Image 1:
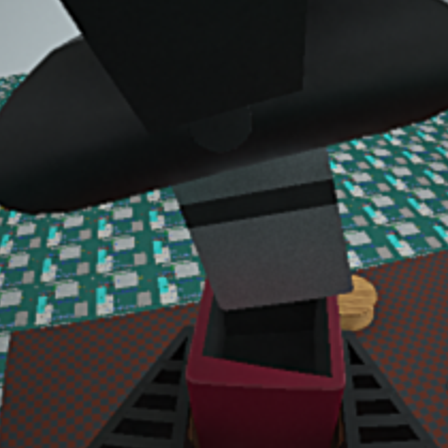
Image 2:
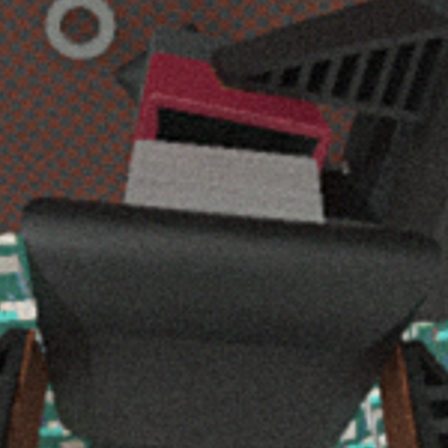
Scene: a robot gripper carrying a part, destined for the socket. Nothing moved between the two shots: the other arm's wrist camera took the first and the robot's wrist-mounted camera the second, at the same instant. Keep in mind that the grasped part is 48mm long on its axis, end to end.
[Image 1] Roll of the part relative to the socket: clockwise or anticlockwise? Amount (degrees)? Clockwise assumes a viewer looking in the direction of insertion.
anticlockwise, 7 degrees
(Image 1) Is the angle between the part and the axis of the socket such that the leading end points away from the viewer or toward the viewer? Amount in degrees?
toward, 2 degrees
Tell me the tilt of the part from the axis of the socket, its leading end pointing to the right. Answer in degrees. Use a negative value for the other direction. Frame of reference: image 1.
15
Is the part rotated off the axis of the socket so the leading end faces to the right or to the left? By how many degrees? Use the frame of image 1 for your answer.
right, 15 degrees
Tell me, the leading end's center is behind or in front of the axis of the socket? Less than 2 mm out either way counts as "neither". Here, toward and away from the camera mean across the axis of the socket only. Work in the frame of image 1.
behind
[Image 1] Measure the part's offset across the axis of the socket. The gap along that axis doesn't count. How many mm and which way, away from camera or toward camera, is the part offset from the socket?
3 mm away from the camera.
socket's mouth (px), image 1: (269, 303)
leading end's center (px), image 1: (278, 250)
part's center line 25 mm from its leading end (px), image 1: (243, 129)
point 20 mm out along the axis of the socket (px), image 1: (272, 220)
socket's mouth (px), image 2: (228, 169)
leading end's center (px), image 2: (219, 187)
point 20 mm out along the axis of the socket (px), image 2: (236, 218)
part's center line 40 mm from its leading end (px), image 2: (215, 359)
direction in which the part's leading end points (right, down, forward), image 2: [-0.03, -0.69, 0.72]
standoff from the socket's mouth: 11 mm
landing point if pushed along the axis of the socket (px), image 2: (216, 162)
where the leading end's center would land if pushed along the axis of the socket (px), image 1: (276, 293)
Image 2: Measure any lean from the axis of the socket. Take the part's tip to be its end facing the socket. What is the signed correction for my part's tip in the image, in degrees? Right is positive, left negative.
-7°
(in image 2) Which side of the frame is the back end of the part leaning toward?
Left
